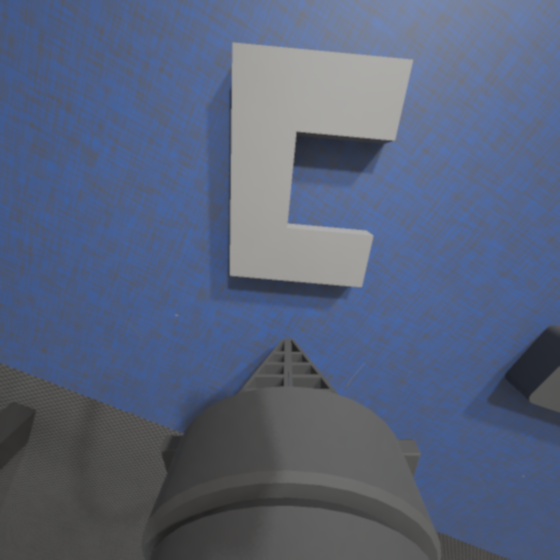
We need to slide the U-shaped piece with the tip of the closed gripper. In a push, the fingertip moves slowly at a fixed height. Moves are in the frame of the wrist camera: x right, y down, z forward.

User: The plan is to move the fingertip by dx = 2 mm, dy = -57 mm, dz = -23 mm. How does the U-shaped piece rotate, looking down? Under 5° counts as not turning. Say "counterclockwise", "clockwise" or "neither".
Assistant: neither

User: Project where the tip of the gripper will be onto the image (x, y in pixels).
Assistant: (293, 251)
